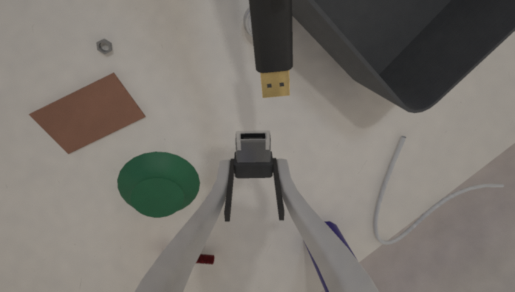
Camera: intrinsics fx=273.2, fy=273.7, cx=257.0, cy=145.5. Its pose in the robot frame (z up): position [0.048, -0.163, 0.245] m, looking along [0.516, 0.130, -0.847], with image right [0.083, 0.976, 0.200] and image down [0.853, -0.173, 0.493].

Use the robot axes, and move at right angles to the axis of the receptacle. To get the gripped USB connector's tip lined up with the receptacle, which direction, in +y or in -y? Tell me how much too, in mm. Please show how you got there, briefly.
Move right ≈ -10.6 mm, along [0.08, 0.97, 0.22]
Move away from the camera ≈ 4.1 mm, along [-0.09, 0.23, -0.97]
y: -10.6 × 0.97 + 4.1 × 0.23 = -9.3 mm
Final answer: 9.3 mm -y
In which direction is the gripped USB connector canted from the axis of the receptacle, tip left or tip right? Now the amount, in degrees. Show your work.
Tip at (275, 94)
30 mm back along its center line: (271, 22)
If it were straight, that would be at (278, 21)
The difference has a component of 7.0 px left
At about 2.66 px/mm, that's 7.0 / 2.66 = 2.6 mm
Its back end leans asin(2.6 / 30) = 5° that way, so its tip points right
Final answer: 5° right
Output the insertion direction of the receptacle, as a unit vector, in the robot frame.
[0.99, -0.06, -0.11]
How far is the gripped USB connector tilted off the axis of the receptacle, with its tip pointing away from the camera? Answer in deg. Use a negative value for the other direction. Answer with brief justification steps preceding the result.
If it were straight, the gripped USB connector would be seen about 64° from end-on
It's seen about 62° from end-on
Its back end leans 64 - 62 = 2° towards the camera, so its tip points away from the camera
Final answer: +2
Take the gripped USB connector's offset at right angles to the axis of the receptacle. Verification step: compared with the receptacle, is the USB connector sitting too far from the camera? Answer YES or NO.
NO
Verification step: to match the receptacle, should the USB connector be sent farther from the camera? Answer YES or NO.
YES
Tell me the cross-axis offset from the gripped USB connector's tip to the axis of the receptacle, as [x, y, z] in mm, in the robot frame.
[-1.2, -9.4, -6.3]
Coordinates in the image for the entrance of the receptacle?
(253, 136)
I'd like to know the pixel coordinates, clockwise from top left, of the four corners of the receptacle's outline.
(240, 133), (265, 133), (265, 138), (240, 139)
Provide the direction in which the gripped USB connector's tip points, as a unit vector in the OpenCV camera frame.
[0.09, 0.78, 0.62]
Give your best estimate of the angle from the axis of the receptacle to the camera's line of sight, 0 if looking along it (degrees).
56
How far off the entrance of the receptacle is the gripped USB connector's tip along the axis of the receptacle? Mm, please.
25.1 mm
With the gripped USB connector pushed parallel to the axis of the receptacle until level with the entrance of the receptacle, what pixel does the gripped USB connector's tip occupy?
(274, 141)
